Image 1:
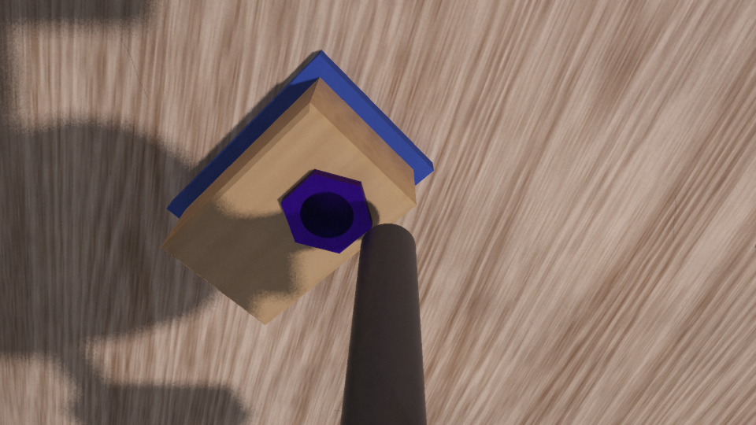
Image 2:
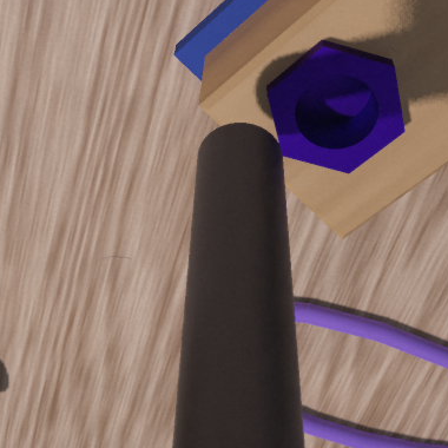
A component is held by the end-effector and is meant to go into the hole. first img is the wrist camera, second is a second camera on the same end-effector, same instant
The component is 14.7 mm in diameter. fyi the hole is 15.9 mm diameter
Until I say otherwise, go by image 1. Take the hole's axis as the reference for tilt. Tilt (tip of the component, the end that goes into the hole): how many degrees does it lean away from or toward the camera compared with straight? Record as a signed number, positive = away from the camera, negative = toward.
3°
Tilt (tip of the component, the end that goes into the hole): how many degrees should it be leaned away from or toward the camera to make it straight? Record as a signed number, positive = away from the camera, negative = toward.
-3°
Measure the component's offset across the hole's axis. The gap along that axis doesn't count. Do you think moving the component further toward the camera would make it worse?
Yes
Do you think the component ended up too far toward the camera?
Yes
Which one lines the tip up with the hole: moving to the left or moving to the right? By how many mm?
left, 18.0 mm
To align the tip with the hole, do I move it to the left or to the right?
left
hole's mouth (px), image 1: (326, 215)
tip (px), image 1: (388, 247)
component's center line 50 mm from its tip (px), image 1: (384, 385)
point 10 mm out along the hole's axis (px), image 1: (323, 233)
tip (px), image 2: (240, 159)
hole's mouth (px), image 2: (336, 112)
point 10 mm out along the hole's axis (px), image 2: (341, 138)
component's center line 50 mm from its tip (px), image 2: (238, 384)
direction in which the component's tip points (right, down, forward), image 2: [0.01, -0.53, 0.85]
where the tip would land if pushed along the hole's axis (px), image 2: (241, 113)
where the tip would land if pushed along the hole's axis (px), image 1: (388, 215)
